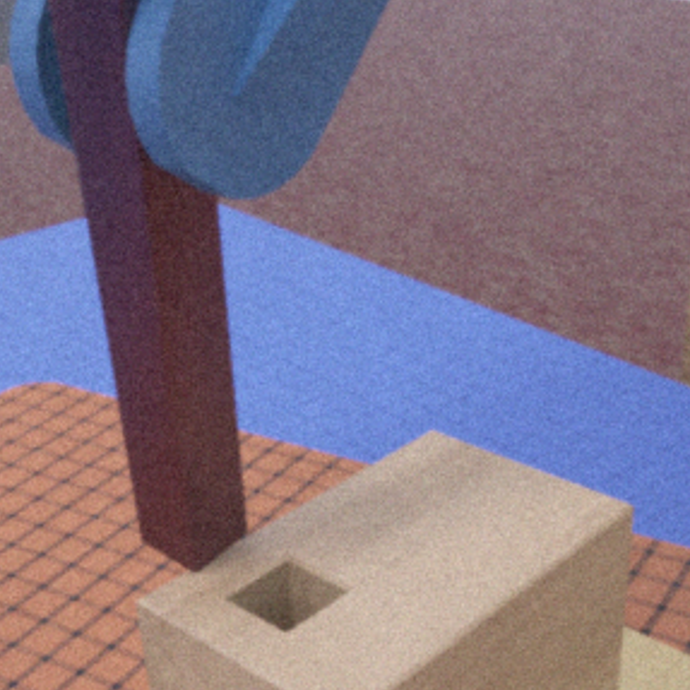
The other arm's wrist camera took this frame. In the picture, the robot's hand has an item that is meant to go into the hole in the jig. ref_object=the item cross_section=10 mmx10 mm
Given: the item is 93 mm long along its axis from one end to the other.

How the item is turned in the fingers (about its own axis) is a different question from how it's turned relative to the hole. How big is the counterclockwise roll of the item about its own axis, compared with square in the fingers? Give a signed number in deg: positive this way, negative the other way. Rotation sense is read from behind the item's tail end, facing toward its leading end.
3
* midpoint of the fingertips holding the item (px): (133, 165)
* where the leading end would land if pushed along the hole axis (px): (195, 545)
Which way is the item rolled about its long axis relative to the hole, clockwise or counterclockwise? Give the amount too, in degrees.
counterclockwise, 4°
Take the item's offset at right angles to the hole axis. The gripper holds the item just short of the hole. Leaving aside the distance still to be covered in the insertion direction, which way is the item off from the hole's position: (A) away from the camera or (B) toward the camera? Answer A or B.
A
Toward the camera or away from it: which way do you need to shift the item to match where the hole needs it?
Toward
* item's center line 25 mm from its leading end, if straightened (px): (171, 354)
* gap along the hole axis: 0.0015 m
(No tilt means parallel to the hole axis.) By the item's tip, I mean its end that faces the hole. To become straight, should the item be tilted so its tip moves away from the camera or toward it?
It should be tilted so its tip moves toward the camera.
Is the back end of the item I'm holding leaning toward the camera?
Yes.
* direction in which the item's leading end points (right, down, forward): [0.01, 0.74, 0.67]
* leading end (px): (194, 534)
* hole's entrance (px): (286, 591)
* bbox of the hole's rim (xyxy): [224, 556, 349, 629]
